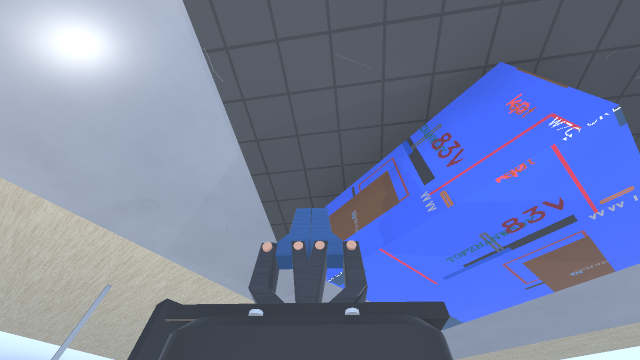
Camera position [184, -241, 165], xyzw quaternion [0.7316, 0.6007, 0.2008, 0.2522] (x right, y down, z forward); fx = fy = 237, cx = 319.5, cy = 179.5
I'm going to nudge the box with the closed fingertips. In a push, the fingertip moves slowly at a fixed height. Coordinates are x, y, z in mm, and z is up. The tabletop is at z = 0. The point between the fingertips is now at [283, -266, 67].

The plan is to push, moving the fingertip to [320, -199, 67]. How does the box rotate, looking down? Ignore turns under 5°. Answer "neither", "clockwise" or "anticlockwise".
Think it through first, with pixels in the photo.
The push goes from [312, 215] to [426, 240].
In the photo, it goes mostly right.
The center of mass is at [462, 223]. Projected to the push's height, it's at [481, 254].
The push's line passes through the center of mass.
Pushing right, through the center of mass, slides it with almost no turn.
Answer: neither

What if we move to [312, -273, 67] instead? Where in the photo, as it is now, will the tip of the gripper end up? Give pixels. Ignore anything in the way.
[312, 245]

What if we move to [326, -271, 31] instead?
[320, 219]

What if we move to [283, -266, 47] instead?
[313, 193]

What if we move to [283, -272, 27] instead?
[306, 176]

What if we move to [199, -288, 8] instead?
[249, 49]

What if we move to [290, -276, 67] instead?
[299, 224]

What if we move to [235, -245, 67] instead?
[334, 137]

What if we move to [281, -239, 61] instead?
[356, 199]
